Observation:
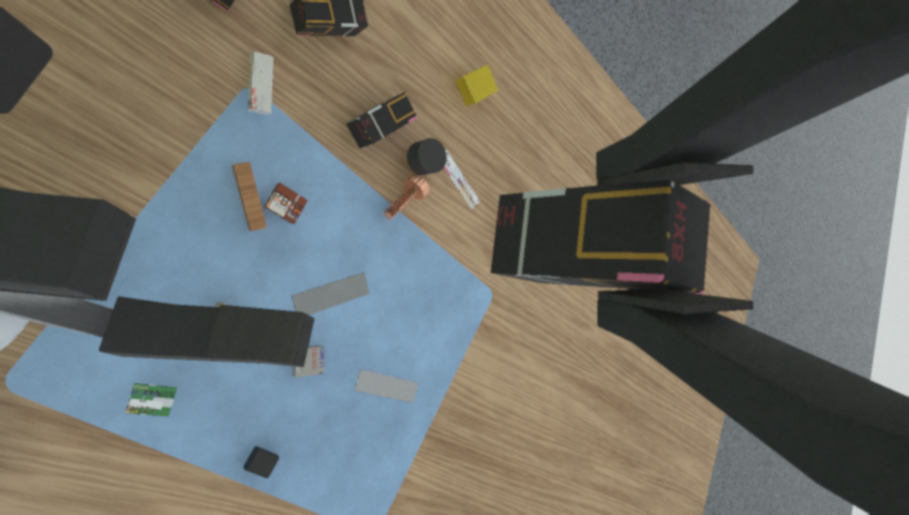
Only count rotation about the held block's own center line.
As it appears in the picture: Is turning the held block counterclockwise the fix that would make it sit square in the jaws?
yes
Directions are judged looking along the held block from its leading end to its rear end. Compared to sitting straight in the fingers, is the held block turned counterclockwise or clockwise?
counterclockwise
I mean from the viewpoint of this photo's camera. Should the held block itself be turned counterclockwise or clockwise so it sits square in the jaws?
counterclockwise
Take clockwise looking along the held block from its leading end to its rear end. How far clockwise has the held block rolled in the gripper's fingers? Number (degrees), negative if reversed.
-10.7
